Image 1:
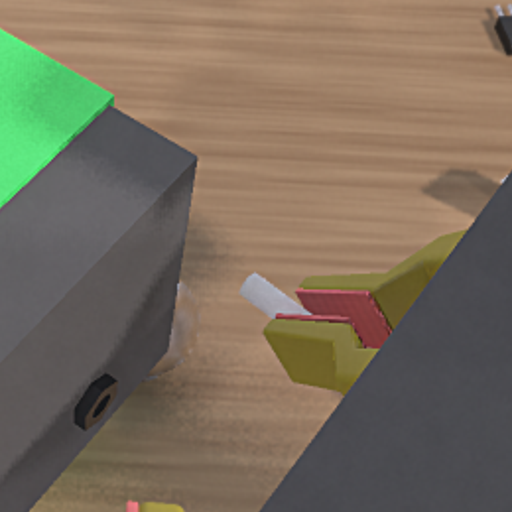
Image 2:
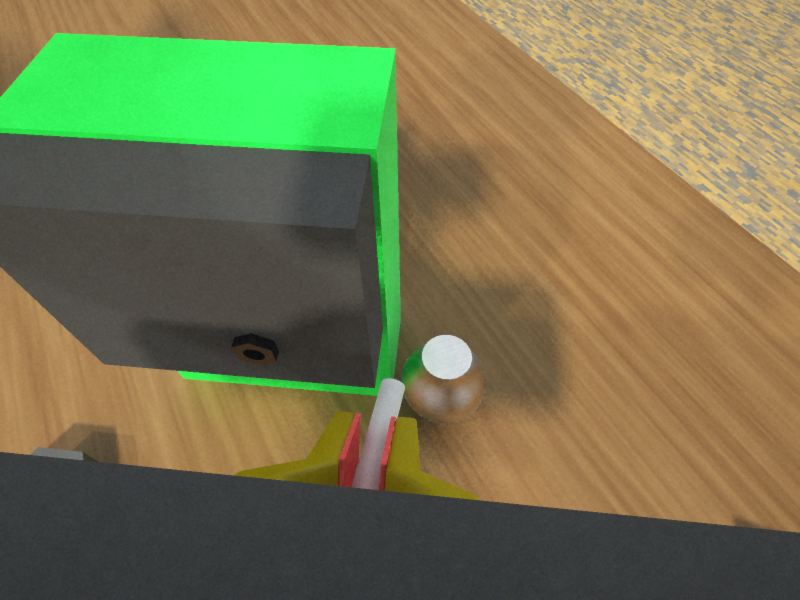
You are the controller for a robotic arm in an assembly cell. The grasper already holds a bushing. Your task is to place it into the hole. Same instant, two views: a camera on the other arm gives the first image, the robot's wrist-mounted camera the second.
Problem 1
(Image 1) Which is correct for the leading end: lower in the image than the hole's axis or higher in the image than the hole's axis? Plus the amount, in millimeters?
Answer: 42.6 mm higher
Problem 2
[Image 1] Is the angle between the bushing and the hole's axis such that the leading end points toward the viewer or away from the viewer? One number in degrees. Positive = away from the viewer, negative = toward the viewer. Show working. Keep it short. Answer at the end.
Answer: If it were straight, the bushing would be seen about 77° from end-on
It's seen about 71° from end-on
Its back end leans 77 - 71 = 6° toward the viewer, so its leading end points away from the viewer
Final answer: 6
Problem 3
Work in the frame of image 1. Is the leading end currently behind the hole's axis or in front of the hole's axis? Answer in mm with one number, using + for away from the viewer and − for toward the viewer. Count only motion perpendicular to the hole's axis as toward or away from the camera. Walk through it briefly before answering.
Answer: Image 1: leading end at (248, 284), hole at (101, 406)
Image 2: leading end at (393, 384), hole at (254, 354)
Let g be the gap along the axis, d the offset away from image 1's camera, and s the offset downward in image 1
s ≈ -42.6 mm
In image 1 it looks 12.0 mm out along the axis: 0.96 g + 0.26 d + 0.02 s = 12.0
In image 2 it looks 36.0 mm across the axis (right is positive): 0.76 d - 0.65 s = 36.0
Solving: g = 10.4 mm, d = 10.9 mm
Final answer: 10.9
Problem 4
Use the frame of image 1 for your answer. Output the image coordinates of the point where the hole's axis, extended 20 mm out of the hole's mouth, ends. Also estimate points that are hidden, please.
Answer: (172, 456)
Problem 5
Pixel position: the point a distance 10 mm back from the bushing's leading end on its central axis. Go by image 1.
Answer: (281, 308)
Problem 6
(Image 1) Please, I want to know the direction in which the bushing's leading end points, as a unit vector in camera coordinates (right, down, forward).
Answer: [-0.69, -0.55, 0.47]
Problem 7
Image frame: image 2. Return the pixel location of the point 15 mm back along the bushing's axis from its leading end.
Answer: (378, 438)
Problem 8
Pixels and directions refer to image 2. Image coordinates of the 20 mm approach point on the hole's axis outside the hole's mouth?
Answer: (235, 419)
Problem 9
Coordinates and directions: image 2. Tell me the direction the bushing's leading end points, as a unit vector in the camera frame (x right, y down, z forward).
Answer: [0.23, -0.78, 0.59]
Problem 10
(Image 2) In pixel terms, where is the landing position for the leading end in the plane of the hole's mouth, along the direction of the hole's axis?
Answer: (397, 349)
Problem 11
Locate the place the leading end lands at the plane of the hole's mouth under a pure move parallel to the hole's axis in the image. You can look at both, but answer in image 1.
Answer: (211, 261)
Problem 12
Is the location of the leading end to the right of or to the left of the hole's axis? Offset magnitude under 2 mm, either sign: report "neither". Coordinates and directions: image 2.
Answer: Right
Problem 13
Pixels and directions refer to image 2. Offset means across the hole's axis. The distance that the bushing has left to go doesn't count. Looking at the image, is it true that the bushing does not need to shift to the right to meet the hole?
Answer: Yes
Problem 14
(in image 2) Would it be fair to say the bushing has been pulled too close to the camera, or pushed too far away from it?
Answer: pulled
